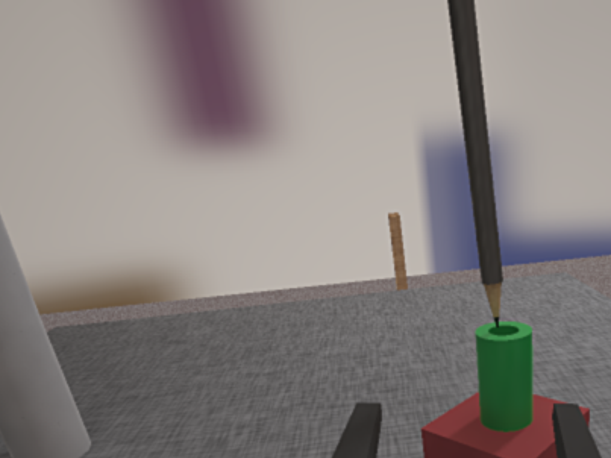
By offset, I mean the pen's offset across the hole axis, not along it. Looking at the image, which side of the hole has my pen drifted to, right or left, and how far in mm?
Left, 2.1 mm
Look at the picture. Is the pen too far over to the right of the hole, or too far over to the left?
left
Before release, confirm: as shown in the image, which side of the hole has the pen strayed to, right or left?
Left
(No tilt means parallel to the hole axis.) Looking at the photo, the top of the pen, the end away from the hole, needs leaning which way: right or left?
right
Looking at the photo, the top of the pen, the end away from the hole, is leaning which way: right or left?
left
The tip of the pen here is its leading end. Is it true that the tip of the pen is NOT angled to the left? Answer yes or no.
yes
